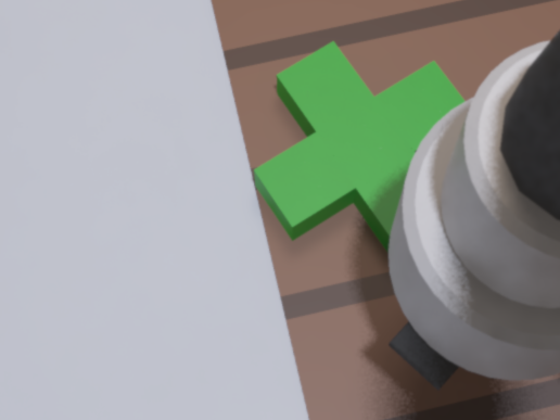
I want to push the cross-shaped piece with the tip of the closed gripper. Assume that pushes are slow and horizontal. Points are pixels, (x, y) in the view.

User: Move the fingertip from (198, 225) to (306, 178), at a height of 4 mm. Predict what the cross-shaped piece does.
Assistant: It slides along with almost no turn.
